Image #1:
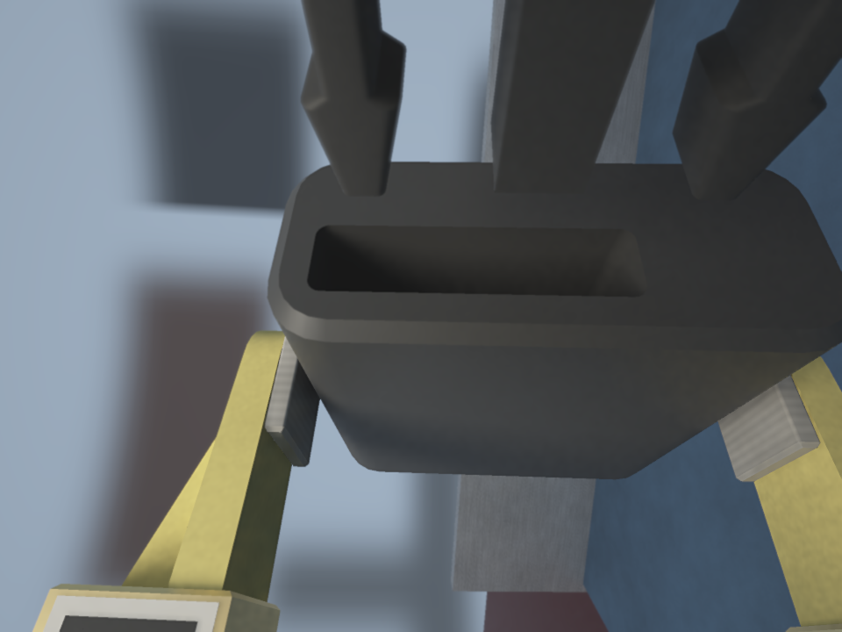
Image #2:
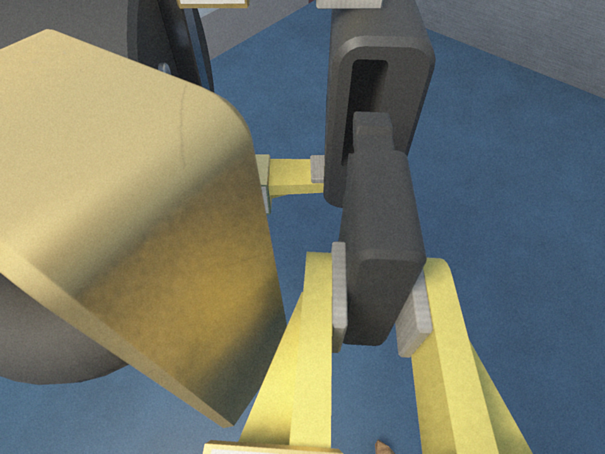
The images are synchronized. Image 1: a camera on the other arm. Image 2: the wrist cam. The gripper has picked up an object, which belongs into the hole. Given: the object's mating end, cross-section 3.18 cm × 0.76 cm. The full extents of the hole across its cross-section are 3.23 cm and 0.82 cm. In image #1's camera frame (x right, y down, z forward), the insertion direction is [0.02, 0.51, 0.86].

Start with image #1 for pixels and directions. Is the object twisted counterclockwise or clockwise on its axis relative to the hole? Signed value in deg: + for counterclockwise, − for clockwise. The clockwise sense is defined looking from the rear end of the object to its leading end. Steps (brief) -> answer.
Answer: Across its leading end, its midline runs from [348, 159] to [724, 162]
Matched to the hole, that would run from [348, 159] to [724, 162]
So it's rolled about 0°
Final answer: 0

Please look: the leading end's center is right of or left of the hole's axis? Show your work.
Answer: Leading end at [533, 161], hole at [474, 259]
Gap along the axis ≈ 12.1 mm
Pushed straight in, it lands at [511, 257]
Its miss has a component of 36.5 px right
Scale that way ≈ 10.28 px/mm
Offset = 36.5 / 10.28 = 3.6 mm
Final answer: right

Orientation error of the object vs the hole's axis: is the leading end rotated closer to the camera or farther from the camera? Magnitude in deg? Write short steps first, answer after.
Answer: Leading end at [533, 161]
10 mm back along its center line: [563, 28]
If it were straight, that would be at [563, 28]
The difference has a component of 0.1 px closer to the camera
At about 9.54 px/mm, that's 0.1 / 9.54 = 0.0 mm
Its rear end leans asin(0.0 / 10) = 0° that way
Final answer: 0°

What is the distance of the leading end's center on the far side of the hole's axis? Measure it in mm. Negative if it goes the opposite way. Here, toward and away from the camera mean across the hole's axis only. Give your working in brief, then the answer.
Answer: Image #1: leading end at [533, 161], hole at [474, 259]
Image #2: leading end at [362, 162], hole at [361, 120]
Let g be the gap along the axis, d the offset away from image #1's camera, and s the offset to the right in image #1
s ≈ 3.6 mm
In image #1 it looks 7.9 mm out along the axis: 0.61 g + 0.79 d - 0.05 s = 7.9
In image #2 it looks -0.5 mm across the axis (right is positive): 0.93 d - 0.36 s = -0.5
Solving: g = 12.1 mm, d = 0.9 mm
Final answer: +0.9

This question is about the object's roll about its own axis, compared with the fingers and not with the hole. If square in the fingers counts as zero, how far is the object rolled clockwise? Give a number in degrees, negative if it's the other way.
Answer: 0
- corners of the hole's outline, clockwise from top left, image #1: [317, 224], [633, 229], [650, 297], [304, 290]
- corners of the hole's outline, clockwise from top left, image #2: [353, 58], [389, 60], [368, 168], [340, 166]
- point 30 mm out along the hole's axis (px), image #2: [368, 206]
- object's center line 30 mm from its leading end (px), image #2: [369, 265]
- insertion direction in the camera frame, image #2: [0.06, -0.78, 0.62]
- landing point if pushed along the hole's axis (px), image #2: [360, 132]

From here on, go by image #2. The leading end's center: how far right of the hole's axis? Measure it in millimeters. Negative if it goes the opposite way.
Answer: -0.5

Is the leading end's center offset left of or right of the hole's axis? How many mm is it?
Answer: left, 0.5 mm
